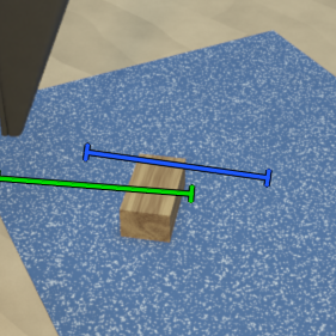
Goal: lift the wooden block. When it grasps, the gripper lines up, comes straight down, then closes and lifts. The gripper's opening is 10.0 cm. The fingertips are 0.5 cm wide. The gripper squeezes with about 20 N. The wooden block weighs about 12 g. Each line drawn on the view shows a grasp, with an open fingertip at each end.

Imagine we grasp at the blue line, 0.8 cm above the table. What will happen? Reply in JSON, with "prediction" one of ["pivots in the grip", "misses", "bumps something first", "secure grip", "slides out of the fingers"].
{"prediction": "misses"}
